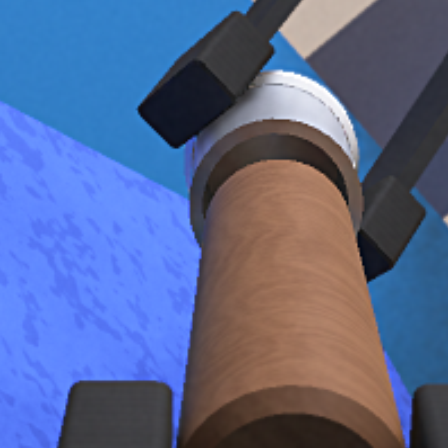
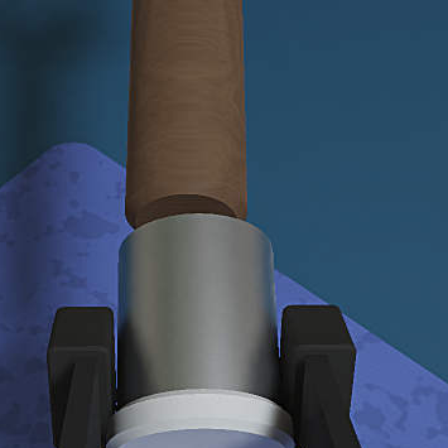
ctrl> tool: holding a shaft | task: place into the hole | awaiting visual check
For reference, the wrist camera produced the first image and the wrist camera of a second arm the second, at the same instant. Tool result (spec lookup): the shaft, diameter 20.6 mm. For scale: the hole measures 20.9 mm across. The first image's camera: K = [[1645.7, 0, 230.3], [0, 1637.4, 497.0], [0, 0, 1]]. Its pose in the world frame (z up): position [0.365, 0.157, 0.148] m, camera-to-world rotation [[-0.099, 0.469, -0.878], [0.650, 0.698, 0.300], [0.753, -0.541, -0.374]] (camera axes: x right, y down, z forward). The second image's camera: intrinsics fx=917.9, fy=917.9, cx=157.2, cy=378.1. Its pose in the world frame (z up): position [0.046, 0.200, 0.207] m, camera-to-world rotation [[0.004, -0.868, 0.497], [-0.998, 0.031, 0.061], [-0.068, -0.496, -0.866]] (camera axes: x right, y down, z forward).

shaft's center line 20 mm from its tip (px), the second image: x=186, y=124
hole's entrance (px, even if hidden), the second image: x=195, y=255
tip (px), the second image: x=186, y=222
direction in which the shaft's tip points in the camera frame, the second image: [-0.02, 0.93, -0.38]
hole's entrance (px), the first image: x=275, y=206
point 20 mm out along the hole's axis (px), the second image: x=192, y=153
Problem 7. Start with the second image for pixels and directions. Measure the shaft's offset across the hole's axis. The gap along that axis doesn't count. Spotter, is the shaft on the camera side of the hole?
No
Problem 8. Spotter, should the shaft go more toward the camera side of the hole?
Yes
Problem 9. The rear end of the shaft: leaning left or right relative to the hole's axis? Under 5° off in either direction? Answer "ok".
ok
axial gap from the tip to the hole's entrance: 7 mm
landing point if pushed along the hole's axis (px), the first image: x=276, y=218
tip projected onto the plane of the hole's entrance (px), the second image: x=186, y=259
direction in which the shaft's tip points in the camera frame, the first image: [0.01, -0.38, 0.92]
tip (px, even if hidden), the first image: x=277, y=230
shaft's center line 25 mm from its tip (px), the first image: x=280, y=275
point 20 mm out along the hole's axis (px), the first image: x=279, y=241
